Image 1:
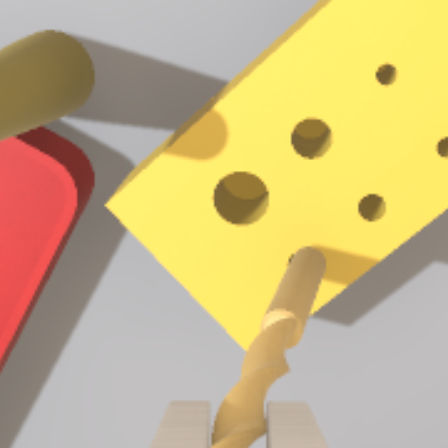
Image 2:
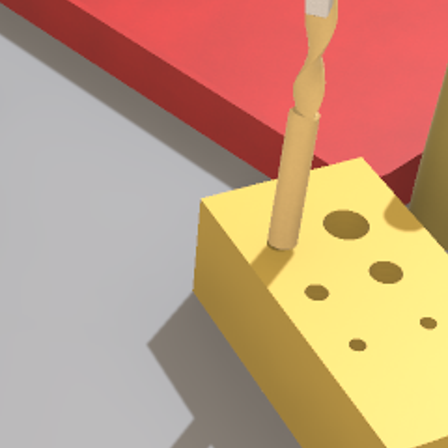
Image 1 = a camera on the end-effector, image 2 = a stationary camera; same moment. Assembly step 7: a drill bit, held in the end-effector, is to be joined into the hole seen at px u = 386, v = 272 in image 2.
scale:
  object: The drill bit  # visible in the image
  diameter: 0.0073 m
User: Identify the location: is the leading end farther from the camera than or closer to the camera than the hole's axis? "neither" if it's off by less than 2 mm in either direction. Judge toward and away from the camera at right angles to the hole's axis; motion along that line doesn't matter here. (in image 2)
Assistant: Farther
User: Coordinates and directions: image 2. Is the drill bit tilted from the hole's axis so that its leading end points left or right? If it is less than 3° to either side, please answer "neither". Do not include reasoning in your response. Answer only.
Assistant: neither
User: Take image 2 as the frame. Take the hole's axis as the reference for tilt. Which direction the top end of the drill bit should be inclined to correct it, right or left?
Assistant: It should be inclined to the left.
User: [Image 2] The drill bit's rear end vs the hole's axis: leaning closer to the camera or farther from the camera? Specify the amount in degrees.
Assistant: Farther, 8°
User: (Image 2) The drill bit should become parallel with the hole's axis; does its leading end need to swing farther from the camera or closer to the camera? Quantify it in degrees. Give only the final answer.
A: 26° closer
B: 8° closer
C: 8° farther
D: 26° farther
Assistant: C
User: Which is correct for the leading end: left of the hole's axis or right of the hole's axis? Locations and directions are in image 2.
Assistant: Left
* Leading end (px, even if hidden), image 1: [309, 262]
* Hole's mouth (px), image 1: [311, 138]
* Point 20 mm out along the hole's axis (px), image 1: [313, 161]
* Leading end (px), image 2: [281, 243]
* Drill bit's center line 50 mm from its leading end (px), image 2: [314, 59]
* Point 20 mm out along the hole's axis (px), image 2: [397, 207]
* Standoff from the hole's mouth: 1.6 mm
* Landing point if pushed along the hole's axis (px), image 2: [281, 248]
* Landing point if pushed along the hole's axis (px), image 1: [309, 259]
